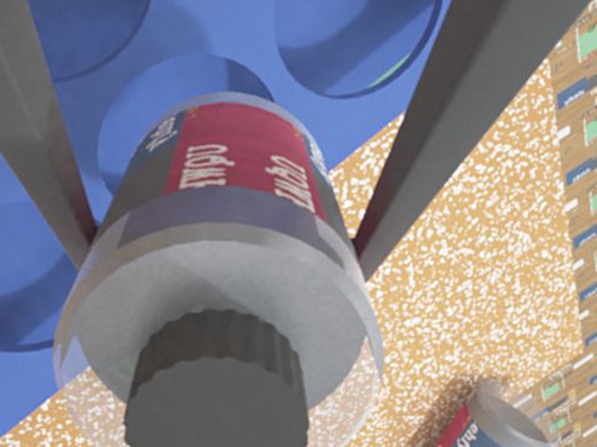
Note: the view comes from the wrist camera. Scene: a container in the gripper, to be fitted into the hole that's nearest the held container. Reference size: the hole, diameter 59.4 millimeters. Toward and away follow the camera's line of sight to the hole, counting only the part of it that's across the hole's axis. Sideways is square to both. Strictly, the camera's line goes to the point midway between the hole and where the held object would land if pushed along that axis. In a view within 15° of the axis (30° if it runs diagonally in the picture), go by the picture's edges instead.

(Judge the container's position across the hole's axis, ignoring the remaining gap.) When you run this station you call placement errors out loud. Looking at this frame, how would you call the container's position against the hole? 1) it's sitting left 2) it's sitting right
2

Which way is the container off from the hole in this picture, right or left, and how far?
Right, 1.5 mm

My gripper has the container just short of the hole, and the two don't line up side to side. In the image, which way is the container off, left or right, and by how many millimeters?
Right, 1.5 mm

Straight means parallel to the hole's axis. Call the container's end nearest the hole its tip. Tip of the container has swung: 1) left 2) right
2

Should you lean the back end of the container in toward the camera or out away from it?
away

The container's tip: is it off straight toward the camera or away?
Away, by 18.1°.

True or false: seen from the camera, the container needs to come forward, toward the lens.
False

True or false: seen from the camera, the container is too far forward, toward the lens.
True
